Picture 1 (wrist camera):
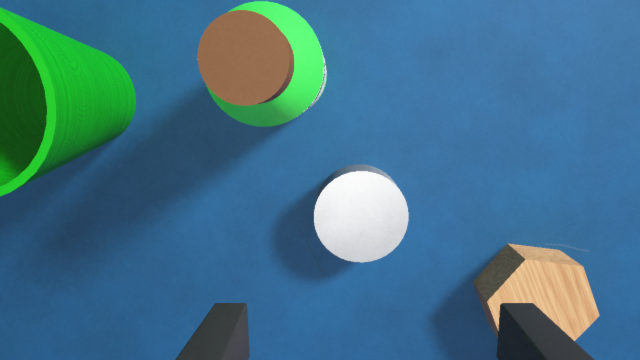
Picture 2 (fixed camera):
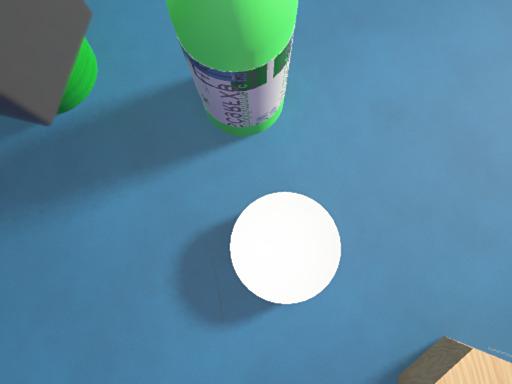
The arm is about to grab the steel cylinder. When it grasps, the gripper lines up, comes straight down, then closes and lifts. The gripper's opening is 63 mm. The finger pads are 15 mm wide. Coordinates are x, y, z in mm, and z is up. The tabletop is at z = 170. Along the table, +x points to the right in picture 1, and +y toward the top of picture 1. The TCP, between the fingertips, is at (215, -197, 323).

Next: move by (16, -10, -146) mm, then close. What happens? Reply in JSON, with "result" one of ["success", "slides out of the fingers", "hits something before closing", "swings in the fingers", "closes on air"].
{"result": "hits something before closing"}

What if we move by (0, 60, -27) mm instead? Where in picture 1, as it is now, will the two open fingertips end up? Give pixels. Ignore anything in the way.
(260, 91) and (480, 88)
